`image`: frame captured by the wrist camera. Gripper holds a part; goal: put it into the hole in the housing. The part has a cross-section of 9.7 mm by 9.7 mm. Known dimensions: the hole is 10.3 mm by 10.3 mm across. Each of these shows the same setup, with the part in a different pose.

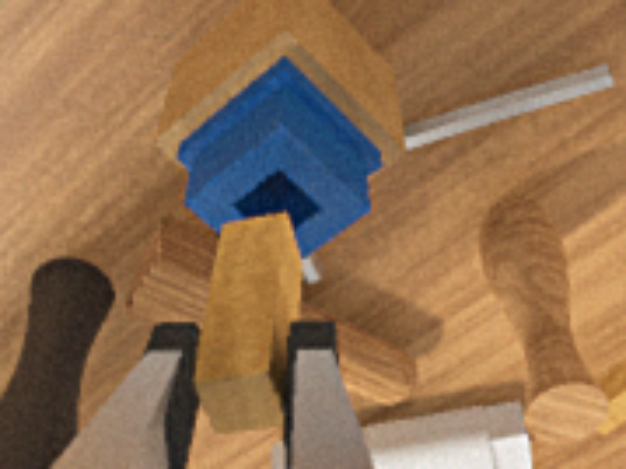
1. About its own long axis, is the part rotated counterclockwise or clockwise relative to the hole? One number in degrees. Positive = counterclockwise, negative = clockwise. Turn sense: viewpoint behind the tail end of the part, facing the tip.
-28
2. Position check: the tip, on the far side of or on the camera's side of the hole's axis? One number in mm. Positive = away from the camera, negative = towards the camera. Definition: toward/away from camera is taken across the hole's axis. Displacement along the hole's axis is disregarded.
-1.6
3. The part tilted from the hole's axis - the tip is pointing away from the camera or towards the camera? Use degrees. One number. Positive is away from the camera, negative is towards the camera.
-1
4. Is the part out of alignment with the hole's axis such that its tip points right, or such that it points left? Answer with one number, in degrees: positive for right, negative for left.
3
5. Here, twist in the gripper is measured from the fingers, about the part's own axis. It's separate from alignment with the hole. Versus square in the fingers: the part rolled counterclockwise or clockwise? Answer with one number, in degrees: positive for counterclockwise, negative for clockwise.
13

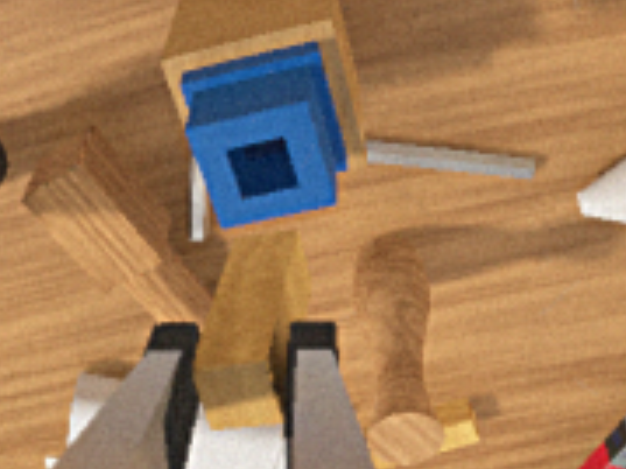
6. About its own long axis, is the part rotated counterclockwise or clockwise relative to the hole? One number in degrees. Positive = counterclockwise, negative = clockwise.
-2
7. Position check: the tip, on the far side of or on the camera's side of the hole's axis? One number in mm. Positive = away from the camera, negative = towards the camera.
1.0
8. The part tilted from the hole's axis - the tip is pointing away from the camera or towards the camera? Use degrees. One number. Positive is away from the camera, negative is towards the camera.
6
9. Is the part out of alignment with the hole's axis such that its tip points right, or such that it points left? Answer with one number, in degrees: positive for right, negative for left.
7
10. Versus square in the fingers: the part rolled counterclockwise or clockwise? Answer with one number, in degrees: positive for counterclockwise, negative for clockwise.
12

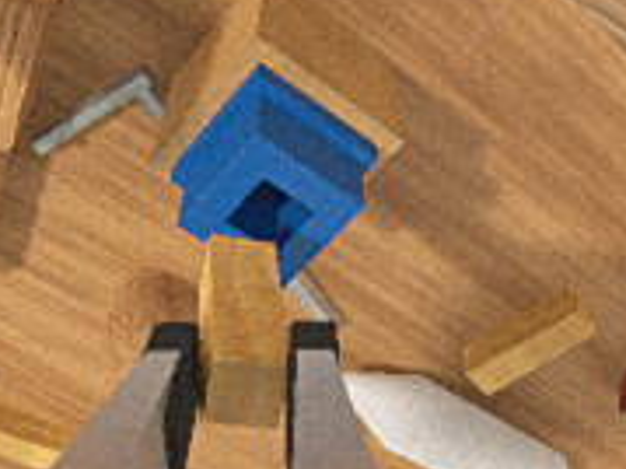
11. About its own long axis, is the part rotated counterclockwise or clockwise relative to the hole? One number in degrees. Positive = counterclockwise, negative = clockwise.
26
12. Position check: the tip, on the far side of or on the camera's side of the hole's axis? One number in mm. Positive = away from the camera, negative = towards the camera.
3.2
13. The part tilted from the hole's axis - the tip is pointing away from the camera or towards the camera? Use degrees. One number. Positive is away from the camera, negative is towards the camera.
10
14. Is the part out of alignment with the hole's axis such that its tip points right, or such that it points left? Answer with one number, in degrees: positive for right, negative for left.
-5
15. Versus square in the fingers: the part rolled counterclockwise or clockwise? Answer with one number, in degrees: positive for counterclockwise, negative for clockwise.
-13

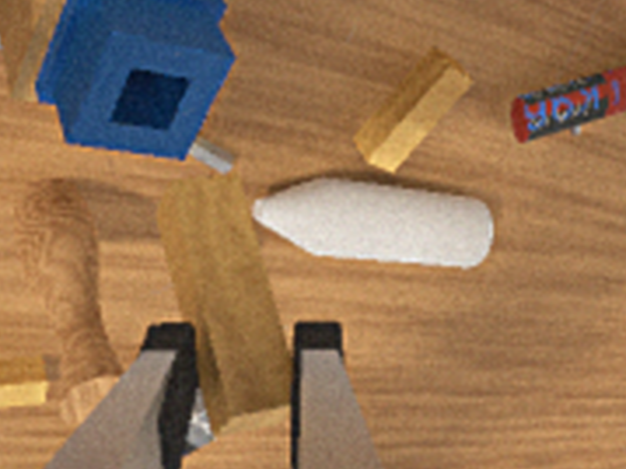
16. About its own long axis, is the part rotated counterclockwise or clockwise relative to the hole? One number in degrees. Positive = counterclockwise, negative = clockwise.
15
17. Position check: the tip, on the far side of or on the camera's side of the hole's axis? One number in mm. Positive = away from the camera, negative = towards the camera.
-1.3
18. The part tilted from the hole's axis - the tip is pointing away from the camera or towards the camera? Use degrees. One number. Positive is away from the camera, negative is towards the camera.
-20
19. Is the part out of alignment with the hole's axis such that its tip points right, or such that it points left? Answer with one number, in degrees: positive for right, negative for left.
7
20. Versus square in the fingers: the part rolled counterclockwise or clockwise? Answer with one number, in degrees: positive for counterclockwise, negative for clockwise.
-21

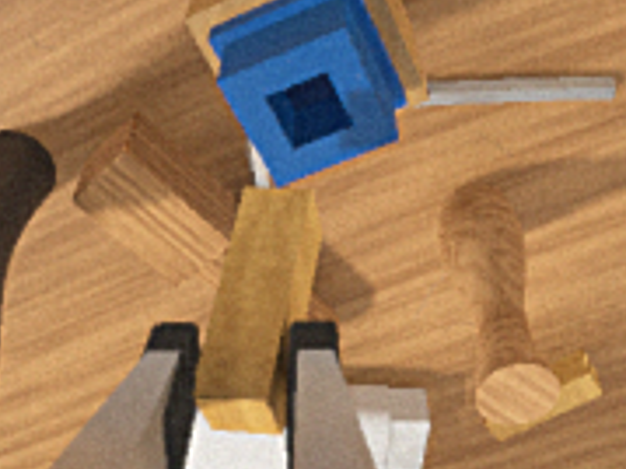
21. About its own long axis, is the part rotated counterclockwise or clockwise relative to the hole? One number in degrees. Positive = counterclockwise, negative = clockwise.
-17
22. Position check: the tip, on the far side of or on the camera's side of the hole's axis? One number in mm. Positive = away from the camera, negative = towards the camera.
6.7
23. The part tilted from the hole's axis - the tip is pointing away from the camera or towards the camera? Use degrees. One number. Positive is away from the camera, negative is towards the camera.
-19
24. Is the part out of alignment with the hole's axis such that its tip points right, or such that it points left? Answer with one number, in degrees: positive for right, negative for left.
9
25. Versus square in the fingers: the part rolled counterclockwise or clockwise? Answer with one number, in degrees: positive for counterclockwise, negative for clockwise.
9

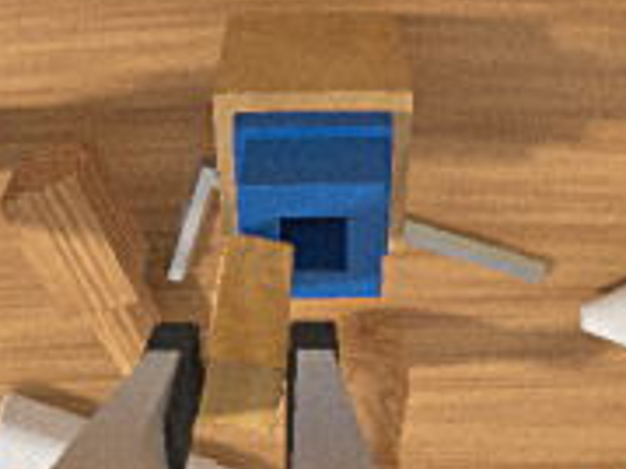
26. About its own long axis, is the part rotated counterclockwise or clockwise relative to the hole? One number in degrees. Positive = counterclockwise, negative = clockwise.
-14
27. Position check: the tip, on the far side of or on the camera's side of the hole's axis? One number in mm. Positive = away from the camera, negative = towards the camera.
2.7
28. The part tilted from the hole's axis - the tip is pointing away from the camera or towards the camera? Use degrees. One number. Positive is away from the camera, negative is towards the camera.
9
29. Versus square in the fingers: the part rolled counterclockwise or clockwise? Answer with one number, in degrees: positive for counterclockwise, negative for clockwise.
-14

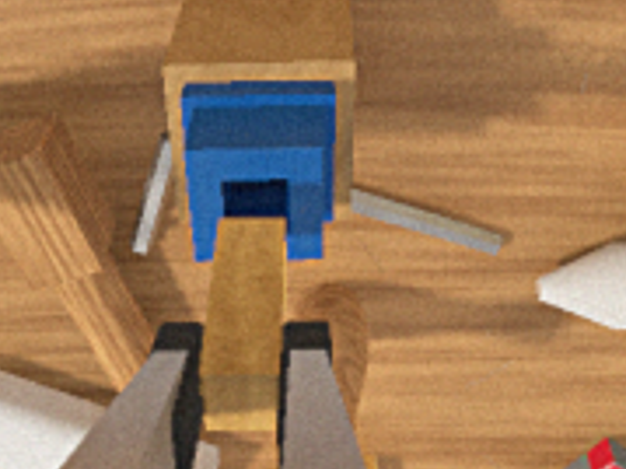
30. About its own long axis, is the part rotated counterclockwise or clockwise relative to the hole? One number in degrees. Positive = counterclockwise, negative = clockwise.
0
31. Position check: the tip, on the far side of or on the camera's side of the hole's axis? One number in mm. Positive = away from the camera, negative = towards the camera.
0.0
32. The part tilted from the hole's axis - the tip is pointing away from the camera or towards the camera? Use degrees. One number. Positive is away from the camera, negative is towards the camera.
0
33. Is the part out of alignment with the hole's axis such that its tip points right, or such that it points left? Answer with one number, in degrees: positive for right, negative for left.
0
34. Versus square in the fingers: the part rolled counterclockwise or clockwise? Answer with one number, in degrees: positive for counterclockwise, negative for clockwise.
0

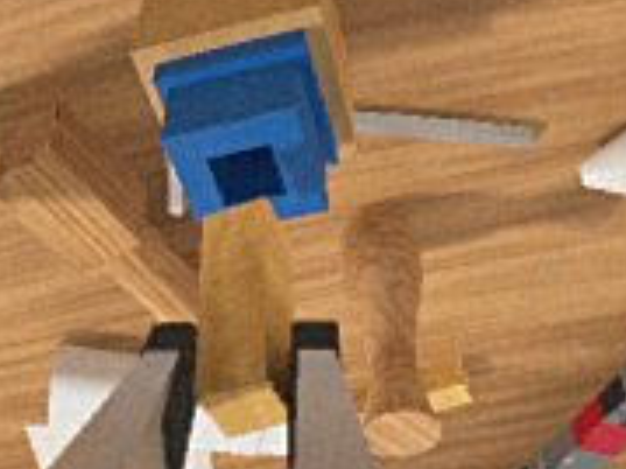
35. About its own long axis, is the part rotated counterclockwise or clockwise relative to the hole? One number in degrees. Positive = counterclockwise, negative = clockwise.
7
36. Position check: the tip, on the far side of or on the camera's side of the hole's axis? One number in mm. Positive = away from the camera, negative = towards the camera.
0.1
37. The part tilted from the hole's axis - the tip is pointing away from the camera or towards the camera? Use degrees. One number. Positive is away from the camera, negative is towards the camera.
0
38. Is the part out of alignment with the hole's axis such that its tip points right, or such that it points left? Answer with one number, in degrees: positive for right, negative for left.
0
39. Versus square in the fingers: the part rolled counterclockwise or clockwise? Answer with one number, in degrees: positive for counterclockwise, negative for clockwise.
20
